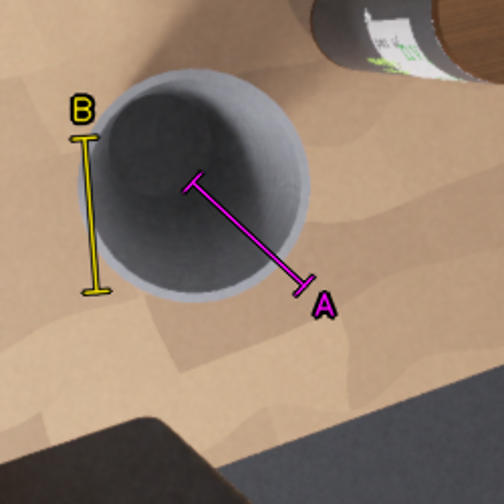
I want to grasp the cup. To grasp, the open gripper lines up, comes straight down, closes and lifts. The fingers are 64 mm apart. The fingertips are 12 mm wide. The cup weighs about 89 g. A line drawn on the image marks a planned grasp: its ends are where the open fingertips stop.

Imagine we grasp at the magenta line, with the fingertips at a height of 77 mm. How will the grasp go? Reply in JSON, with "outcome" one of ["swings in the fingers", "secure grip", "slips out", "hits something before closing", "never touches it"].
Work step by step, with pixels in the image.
Open fingertips: (192, 182) and (304, 285)
Way in: clear.
The fingers overlap it by 33 mm from their tips.
Width at the pads: 6 mm
Once gripped, the pads press on it about 10° from head-on.
Weight: about 89 g
Center of mass: (172, 160), 40 mm horizontally from the middle of where it's gripped
The pads can hold that.
Answer: {"outcome": "secure grip"}
